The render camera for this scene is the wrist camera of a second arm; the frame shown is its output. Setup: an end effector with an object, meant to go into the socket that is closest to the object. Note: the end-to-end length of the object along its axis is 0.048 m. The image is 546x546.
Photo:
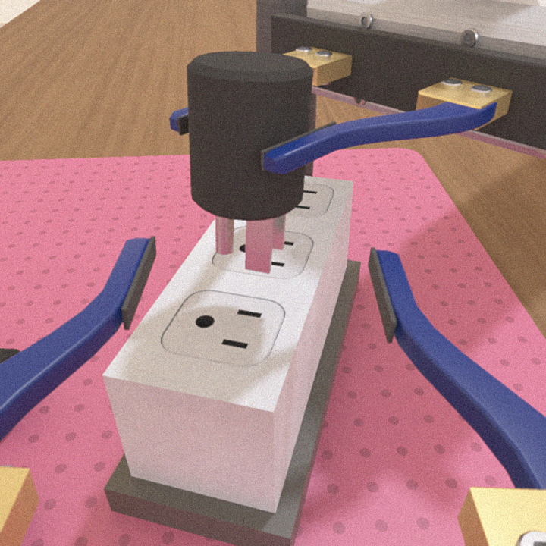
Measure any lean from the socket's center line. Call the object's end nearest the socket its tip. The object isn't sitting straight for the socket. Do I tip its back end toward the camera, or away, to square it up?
Toward
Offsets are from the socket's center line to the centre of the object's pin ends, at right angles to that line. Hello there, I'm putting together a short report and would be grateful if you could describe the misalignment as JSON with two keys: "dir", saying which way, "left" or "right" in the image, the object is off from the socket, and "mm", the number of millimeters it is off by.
{"dir": "right", "mm": 6.9}
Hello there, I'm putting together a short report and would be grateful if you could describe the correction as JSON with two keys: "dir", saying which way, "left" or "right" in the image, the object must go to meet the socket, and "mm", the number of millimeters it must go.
{"dir": "left", "mm": 6.9}
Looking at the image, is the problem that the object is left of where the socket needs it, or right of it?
It's right of it.
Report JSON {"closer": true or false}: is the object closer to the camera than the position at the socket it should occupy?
{"closer": false}
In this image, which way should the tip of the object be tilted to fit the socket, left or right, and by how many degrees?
Right, 4 degrees
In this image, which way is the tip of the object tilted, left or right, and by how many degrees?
Left, 4 degrees
